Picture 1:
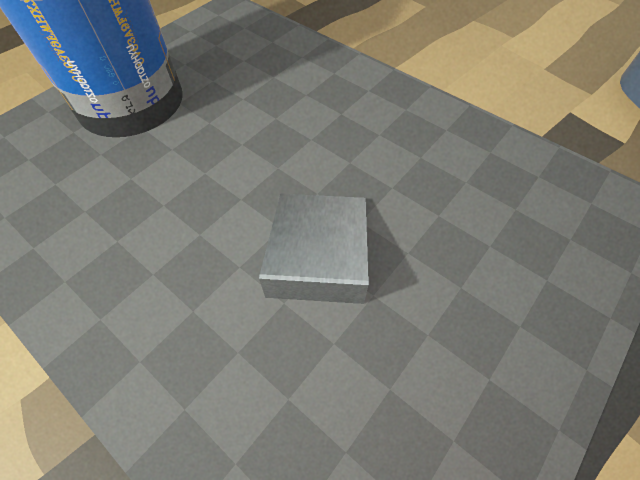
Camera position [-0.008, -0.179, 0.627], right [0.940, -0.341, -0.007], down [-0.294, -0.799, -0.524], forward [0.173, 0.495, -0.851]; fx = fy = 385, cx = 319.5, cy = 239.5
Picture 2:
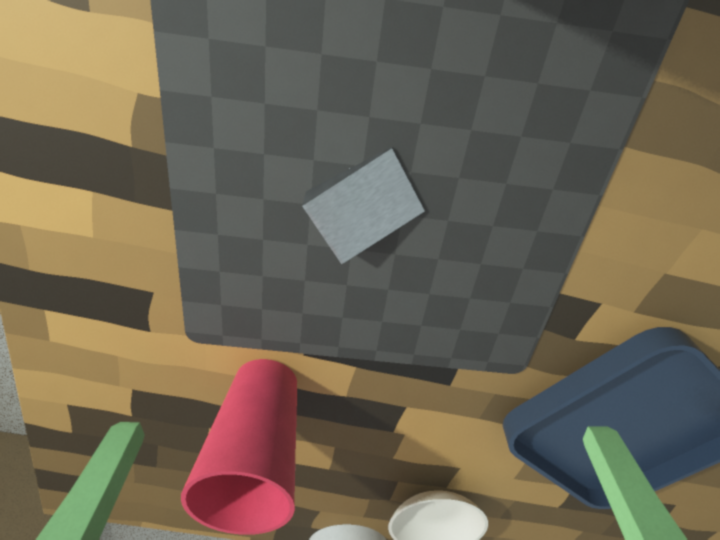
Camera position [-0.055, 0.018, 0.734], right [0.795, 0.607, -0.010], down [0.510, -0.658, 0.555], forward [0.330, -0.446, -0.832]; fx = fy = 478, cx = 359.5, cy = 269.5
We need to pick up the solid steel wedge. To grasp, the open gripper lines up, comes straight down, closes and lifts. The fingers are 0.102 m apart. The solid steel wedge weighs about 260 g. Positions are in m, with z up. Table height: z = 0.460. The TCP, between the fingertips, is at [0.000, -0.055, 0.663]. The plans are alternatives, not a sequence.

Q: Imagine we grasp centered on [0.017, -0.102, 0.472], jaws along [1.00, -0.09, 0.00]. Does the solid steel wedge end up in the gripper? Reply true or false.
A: true

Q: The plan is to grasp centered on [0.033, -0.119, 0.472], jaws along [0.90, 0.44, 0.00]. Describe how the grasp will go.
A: A finger catches its edge, and pushes it aside.

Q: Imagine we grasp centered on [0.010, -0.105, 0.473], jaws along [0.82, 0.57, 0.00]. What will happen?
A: It slips out of the fingers as they lift.

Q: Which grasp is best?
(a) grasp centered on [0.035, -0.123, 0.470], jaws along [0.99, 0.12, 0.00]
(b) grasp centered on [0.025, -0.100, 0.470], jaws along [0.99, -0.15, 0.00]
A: (b)
